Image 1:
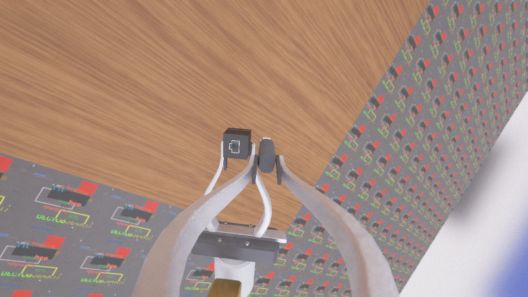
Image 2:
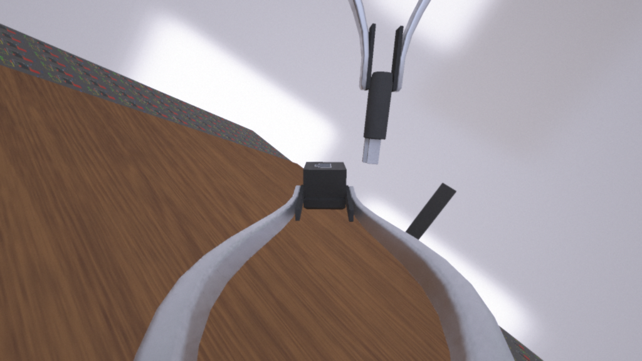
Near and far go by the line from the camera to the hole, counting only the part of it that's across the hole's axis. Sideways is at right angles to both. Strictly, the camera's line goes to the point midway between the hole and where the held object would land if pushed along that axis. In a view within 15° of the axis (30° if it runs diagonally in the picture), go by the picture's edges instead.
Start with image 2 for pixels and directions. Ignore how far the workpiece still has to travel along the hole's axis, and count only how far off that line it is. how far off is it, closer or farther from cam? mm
farther, 9.4 mm
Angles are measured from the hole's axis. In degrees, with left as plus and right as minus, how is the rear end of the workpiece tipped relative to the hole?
-4°
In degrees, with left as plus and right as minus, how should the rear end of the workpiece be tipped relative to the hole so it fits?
+4°
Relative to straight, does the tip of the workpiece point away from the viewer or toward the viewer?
toward
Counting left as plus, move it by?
28.2 mm
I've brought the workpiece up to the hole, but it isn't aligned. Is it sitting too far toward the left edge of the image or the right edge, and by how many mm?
The right edge, 28.2 mm
